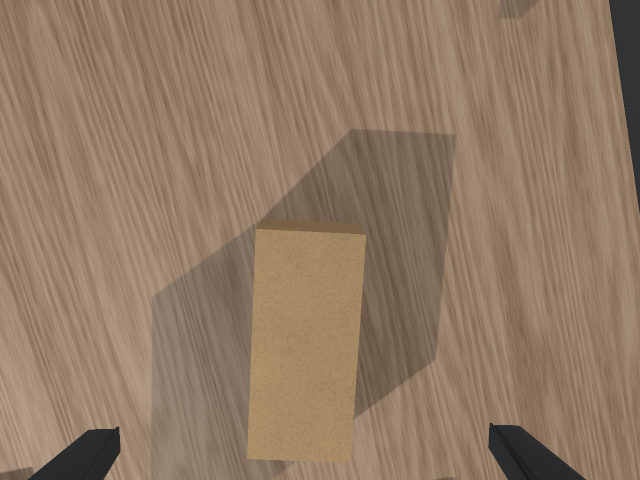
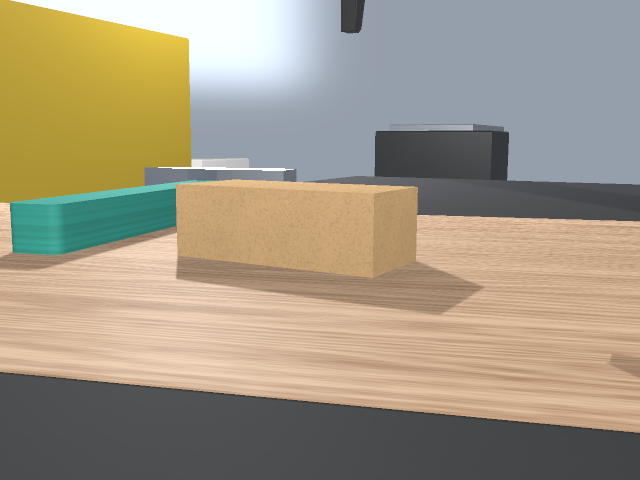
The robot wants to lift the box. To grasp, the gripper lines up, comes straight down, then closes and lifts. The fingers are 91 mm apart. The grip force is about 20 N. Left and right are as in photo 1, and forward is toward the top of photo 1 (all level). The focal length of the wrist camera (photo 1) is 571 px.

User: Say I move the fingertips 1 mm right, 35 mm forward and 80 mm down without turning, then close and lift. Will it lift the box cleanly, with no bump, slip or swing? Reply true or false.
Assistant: true

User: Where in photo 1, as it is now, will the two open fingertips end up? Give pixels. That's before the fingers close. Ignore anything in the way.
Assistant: (185, 242) and (427, 241)

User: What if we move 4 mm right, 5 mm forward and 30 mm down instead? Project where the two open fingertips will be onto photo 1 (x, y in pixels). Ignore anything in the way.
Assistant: (164, 373) and (470, 371)

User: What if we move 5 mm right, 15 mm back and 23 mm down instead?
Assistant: (166, 445) and (478, 441)
